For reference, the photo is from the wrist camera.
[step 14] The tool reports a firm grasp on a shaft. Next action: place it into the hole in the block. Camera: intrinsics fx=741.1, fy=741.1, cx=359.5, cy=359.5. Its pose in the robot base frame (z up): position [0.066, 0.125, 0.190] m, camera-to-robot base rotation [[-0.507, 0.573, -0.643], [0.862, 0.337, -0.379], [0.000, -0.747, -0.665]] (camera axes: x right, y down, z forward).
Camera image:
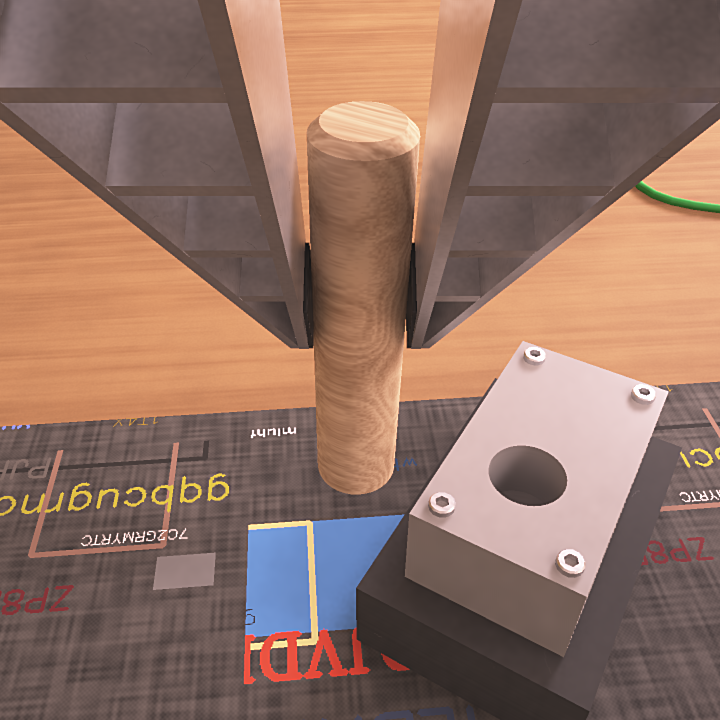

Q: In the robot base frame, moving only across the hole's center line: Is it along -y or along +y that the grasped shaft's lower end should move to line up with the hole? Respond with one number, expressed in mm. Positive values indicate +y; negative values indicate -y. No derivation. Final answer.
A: 35.9

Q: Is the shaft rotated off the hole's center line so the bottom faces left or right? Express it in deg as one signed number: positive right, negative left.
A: -1

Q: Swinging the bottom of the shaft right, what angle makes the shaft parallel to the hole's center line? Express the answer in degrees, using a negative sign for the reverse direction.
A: 1

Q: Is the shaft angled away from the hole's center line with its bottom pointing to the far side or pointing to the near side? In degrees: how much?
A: far side, 2°

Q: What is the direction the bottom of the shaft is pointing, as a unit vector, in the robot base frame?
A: [-0.02, -0.03, -1.00]

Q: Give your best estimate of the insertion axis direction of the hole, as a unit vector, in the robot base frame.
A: [0.00, 0.00, -1.00]

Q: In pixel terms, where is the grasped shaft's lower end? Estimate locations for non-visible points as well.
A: (355, 468)

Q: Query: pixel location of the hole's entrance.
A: (527, 474)

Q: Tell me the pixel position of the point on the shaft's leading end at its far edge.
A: (360, 446)

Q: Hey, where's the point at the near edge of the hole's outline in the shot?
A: (527, 505)

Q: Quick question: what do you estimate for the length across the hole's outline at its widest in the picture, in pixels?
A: 80 px

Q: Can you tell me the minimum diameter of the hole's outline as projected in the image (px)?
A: 59 px

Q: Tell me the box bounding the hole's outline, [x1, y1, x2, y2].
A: [488, 445, 567, 505]

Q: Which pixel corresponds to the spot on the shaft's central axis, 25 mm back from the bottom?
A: (357, 396)

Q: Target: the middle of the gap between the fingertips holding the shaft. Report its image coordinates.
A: (359, 316)

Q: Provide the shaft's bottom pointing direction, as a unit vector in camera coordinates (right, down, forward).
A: [-0.02, 0.72, 0.69]

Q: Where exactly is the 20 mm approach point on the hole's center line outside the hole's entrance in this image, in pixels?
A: (541, 416)

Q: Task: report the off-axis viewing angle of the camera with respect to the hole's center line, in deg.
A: 41°

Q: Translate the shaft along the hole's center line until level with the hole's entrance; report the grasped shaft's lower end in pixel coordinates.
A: (355, 471)
